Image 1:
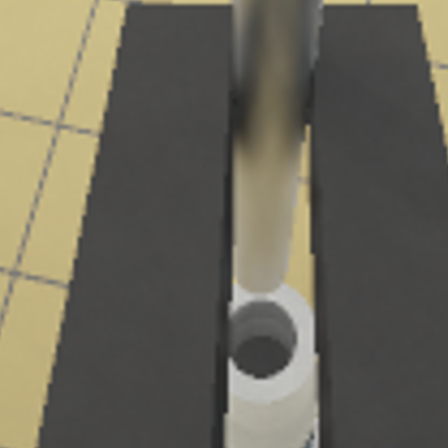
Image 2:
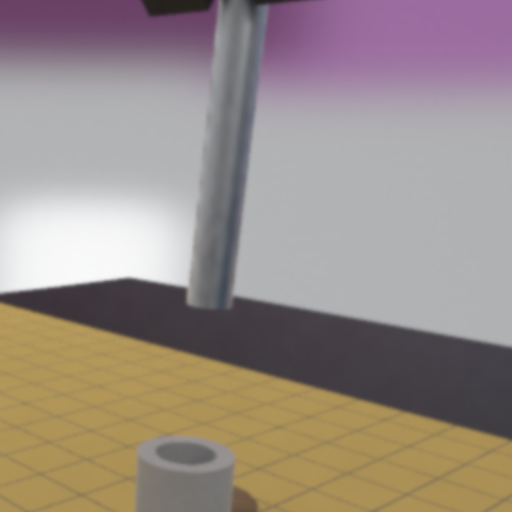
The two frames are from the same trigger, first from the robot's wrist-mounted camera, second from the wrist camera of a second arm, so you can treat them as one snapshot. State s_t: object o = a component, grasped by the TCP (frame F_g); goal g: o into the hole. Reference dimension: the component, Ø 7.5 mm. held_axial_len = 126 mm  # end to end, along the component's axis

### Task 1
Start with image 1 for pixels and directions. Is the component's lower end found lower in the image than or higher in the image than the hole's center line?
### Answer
higher
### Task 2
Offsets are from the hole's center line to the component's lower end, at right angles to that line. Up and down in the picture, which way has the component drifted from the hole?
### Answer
Up
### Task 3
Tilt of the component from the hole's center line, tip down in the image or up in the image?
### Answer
down
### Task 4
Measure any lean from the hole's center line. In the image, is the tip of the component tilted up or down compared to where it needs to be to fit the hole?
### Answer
down
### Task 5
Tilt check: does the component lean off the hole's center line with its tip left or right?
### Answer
left
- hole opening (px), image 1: (260, 338)
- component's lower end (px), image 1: (260, 265)
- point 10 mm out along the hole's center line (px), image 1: (260, 325)
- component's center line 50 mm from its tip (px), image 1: (269, 133)
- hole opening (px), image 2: (185, 453)
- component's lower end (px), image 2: (209, 305)
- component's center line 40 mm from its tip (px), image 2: (237, 53)
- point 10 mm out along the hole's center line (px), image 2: (189, 397)
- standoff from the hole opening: 25.2 mm
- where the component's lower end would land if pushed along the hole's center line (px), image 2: (199, 445)
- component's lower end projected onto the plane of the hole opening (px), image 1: (261, 302)
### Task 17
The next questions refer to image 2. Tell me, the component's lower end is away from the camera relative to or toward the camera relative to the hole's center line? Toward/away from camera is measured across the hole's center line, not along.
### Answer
away
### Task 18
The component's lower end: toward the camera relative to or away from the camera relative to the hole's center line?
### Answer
away
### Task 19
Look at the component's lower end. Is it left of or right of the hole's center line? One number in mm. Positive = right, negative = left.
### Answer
2.3
